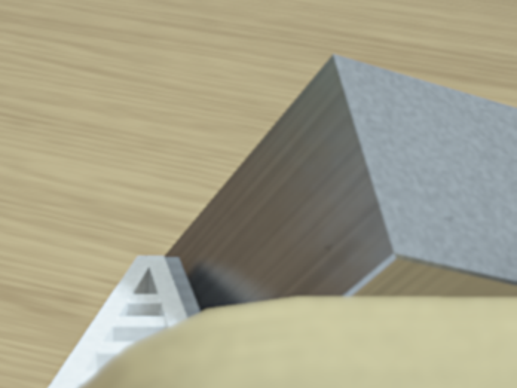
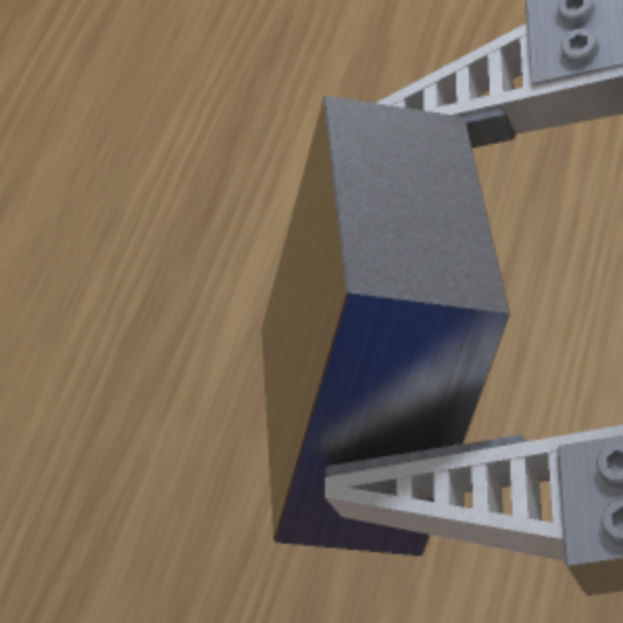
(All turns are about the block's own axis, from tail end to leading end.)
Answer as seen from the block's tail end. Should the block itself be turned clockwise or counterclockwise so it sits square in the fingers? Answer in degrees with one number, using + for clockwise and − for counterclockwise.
-20
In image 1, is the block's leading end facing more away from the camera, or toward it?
away
